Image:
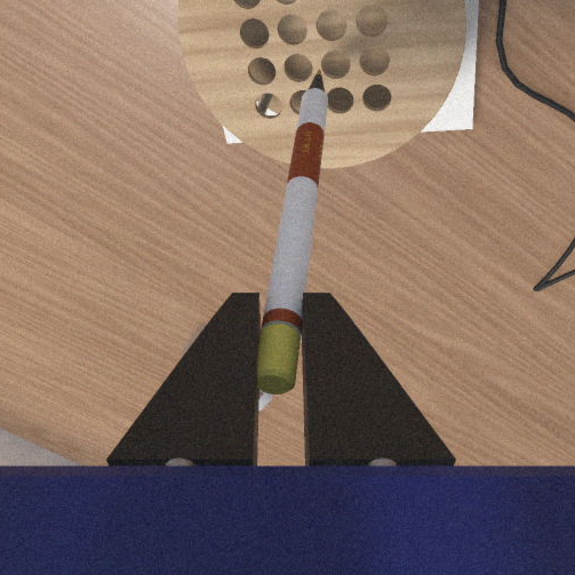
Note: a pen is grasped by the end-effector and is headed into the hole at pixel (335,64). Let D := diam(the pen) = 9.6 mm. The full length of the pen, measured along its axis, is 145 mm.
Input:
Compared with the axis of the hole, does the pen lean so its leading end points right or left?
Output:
Left
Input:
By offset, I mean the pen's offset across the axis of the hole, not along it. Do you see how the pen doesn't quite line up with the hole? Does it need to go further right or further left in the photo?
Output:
It needs to go further right.
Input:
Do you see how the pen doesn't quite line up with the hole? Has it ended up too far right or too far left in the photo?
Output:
It's ended up too far left.
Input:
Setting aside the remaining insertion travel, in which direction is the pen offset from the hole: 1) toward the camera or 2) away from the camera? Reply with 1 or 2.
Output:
1
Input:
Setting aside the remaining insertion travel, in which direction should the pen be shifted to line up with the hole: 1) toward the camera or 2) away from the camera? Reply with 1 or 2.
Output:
2
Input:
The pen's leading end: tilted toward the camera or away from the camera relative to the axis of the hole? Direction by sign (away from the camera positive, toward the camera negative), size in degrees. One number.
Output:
-2
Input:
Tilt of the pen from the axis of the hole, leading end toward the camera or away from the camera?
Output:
Toward
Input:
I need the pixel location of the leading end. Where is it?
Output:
(319, 70)
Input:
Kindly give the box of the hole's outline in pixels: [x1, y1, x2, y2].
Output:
[321, 50, 350, 78]
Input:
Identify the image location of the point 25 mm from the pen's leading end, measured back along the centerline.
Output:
(314, 103)
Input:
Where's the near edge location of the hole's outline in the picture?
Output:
(340, 50)
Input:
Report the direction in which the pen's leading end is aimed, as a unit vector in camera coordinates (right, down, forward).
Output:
[0.12, -0.72, 0.68]
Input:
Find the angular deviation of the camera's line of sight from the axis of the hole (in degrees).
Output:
24 degrees
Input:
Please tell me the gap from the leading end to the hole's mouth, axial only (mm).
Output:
10.9 mm
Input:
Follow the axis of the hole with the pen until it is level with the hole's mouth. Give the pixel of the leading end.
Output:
(323, 58)
